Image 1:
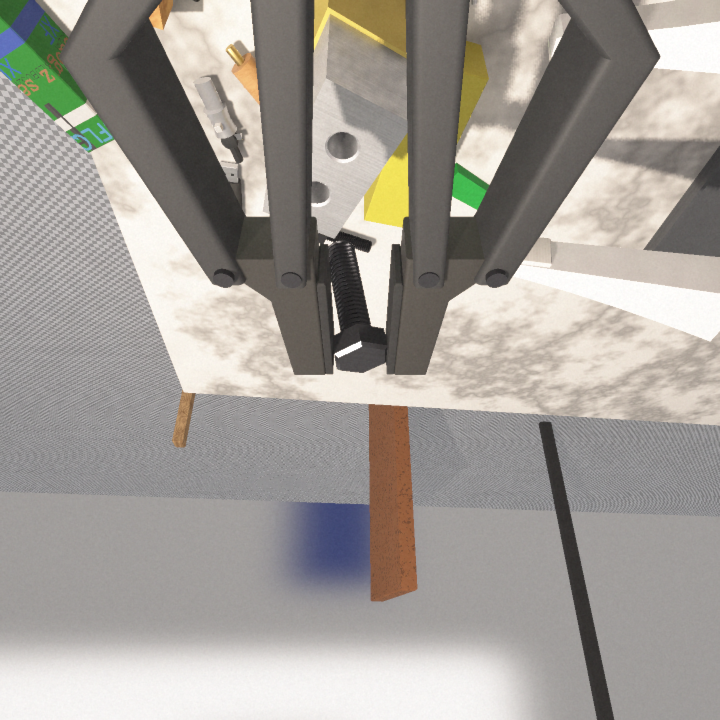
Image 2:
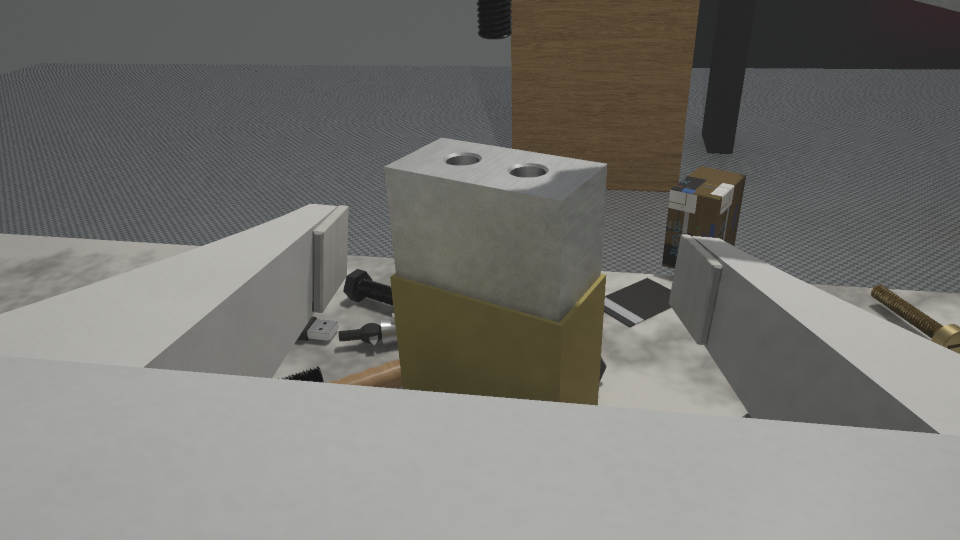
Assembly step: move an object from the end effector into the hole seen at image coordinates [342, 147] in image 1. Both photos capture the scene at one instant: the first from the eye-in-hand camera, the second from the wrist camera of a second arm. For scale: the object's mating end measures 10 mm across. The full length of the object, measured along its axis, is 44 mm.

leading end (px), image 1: x=340, y=250
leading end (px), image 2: x=494, y=34
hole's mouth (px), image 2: x=527, y=170
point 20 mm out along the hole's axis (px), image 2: x=528, y=106
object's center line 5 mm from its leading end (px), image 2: x=494, y=16
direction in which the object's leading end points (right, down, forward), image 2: [0.04, 0.78, 0.62]
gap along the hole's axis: 41 mm
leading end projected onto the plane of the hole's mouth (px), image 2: x=498, y=170
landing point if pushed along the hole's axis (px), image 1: x=342, y=169

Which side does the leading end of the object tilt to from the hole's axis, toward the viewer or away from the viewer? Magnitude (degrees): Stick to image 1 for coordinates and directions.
away, 1 degree

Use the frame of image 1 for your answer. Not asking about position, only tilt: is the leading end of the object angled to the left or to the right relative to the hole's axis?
left

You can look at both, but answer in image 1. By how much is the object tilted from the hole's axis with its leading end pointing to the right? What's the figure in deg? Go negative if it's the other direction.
-10

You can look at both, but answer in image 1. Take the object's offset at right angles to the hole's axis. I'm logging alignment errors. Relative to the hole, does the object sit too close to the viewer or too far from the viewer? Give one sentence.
It sits too far from the viewer.

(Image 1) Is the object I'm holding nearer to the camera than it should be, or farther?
It's farther than it should be.
